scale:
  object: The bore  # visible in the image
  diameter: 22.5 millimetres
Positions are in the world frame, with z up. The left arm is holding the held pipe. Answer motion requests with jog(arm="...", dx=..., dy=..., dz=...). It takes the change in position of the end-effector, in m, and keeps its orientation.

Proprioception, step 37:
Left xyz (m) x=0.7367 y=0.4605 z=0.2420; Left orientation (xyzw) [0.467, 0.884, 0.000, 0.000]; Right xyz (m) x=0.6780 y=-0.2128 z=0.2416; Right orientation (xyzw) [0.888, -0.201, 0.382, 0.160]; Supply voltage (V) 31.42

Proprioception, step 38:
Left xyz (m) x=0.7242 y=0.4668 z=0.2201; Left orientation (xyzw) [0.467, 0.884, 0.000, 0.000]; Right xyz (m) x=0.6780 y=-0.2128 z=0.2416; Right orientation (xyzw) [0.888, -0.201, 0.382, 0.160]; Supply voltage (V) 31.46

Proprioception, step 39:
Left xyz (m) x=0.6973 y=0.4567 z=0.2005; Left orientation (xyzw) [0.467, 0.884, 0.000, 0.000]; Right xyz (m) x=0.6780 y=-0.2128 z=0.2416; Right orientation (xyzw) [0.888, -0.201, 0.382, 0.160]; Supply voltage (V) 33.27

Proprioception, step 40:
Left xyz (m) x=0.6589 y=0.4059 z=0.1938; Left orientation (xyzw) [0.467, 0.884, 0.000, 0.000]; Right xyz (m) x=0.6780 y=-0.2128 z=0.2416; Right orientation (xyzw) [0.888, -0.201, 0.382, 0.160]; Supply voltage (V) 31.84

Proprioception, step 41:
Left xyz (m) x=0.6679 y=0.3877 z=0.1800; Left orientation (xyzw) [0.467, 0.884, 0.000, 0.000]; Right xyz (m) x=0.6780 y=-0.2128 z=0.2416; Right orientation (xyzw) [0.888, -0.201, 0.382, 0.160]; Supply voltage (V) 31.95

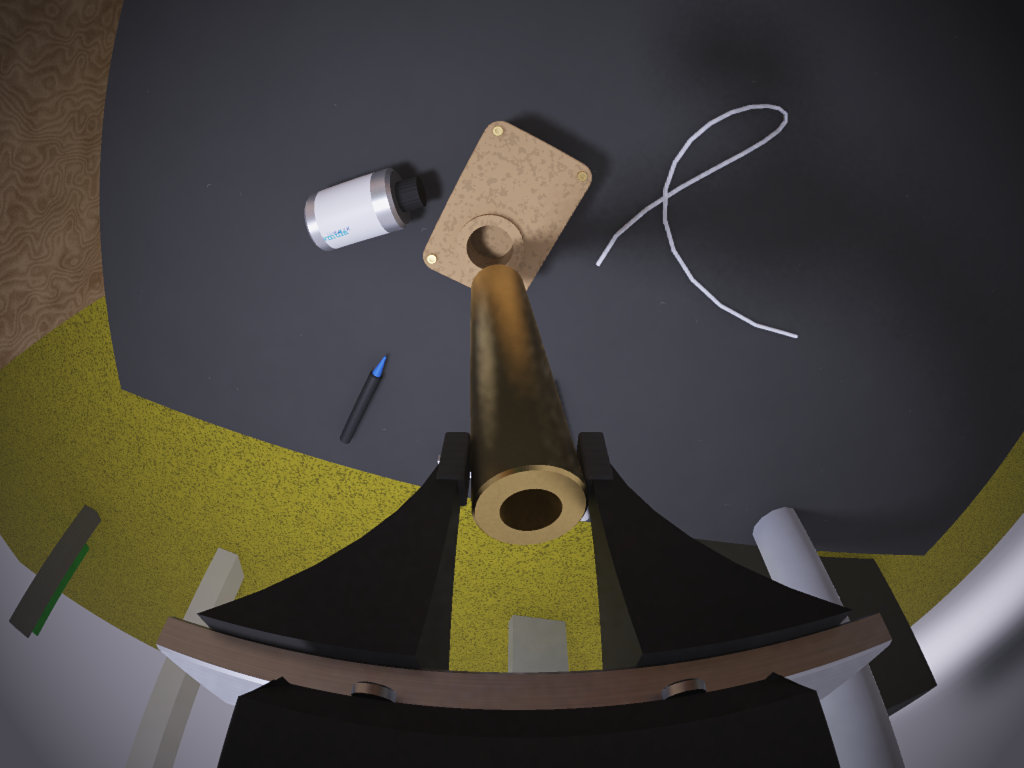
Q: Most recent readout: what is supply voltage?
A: 31.95 V

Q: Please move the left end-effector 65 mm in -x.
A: jog(arm="left", dx=-0.0650, dy=0.0000, dz=0.0000)

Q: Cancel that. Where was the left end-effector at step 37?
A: x=0.7367 y=0.4605 z=0.2420
